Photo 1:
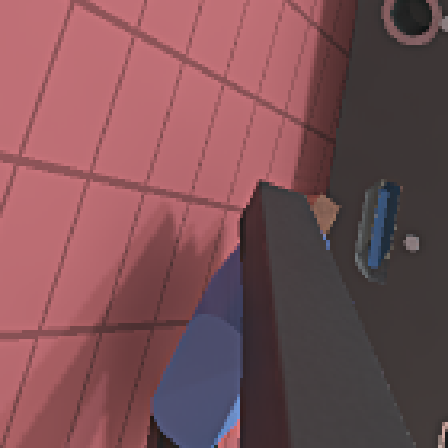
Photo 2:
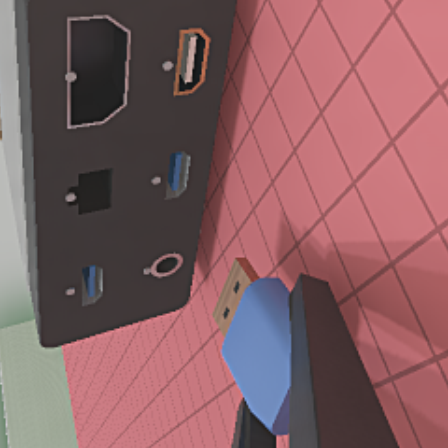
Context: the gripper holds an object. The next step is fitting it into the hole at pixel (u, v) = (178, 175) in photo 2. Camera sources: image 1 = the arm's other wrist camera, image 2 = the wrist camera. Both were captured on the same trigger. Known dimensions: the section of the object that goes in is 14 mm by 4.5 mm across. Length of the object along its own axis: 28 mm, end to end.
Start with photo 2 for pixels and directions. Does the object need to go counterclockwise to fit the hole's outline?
Yes

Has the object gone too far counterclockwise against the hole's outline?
No

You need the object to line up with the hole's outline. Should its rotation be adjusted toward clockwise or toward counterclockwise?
It should be adjusted toward counterclockwise.

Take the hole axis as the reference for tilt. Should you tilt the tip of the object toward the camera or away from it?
toward

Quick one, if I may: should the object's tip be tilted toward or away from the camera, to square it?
Toward

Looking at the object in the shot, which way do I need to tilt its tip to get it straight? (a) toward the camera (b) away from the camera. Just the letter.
a

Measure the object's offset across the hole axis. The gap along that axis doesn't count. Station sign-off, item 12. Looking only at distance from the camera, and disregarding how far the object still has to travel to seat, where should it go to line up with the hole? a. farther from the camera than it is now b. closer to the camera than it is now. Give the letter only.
b

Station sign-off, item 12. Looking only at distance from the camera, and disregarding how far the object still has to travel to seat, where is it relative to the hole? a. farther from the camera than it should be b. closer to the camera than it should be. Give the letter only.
a

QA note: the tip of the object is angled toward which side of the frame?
Left
